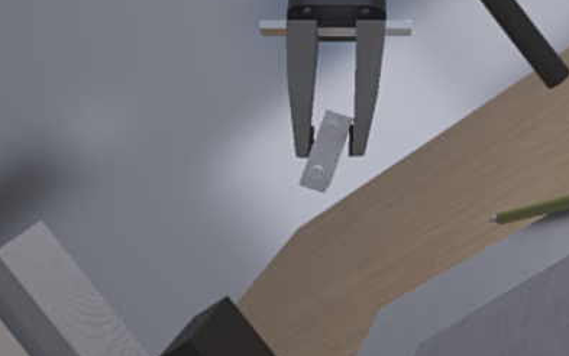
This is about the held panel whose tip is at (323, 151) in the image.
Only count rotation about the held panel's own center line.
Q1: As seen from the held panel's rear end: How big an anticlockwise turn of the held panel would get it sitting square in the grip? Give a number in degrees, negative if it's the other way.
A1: -18

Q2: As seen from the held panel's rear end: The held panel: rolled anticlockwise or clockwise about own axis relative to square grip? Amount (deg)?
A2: anticlockwise, 18 deg

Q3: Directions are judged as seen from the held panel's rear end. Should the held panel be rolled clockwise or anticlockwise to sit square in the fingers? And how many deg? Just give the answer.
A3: clockwise, 18 deg
